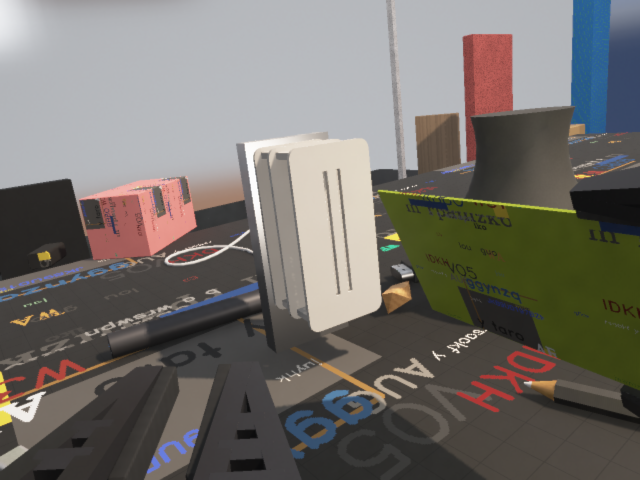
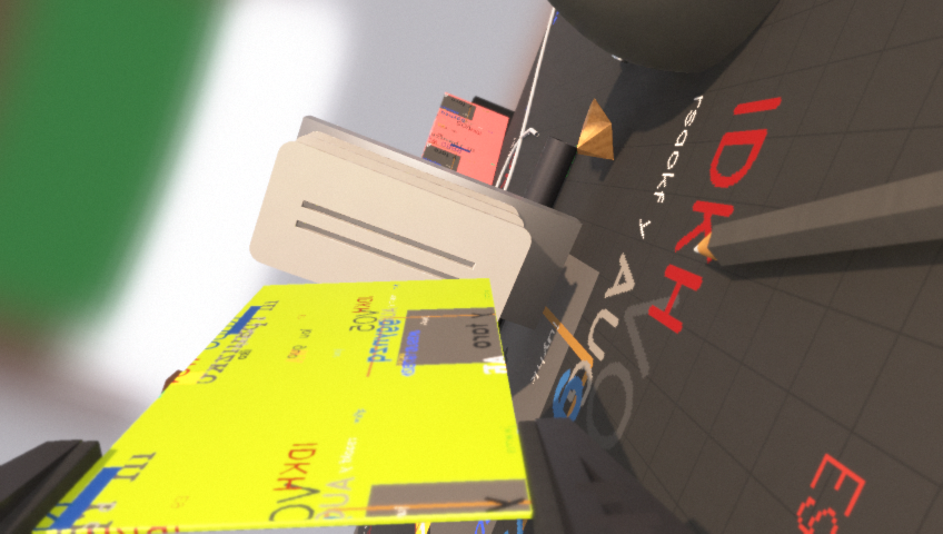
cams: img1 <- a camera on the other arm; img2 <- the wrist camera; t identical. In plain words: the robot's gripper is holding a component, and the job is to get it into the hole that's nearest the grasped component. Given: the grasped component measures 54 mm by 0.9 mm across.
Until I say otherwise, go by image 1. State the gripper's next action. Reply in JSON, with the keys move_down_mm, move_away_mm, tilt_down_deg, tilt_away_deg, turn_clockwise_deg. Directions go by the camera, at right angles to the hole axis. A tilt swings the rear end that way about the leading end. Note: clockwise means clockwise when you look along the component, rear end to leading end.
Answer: {"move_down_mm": -1.4, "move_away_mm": 0.6, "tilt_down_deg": 1, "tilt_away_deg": 0, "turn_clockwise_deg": 23}
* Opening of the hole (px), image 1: (344,232)
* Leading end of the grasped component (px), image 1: (407,253)
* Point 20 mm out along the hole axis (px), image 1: (371,239)
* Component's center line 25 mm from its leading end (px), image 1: (459,267)
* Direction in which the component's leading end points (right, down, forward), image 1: [-0.51, -0.15, 0.85]
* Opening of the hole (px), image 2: (390,235)
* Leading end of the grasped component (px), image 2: (377,283)
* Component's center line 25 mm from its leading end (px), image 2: (362,320)
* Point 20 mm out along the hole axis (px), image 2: (383,253)
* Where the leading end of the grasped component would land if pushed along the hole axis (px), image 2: (391,240)
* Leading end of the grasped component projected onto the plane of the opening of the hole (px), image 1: (342,234)
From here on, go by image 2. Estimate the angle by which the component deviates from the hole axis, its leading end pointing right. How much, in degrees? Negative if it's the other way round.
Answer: 0.7
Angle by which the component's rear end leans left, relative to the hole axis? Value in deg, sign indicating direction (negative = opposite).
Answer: 0.7
